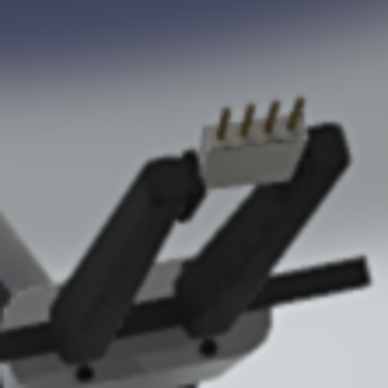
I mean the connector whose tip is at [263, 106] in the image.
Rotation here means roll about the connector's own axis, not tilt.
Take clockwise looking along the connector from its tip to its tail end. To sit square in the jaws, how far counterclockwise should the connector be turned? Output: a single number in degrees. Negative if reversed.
+7

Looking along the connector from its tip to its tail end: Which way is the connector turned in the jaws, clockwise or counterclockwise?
clockwise

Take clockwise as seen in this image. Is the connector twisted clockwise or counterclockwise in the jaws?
clockwise
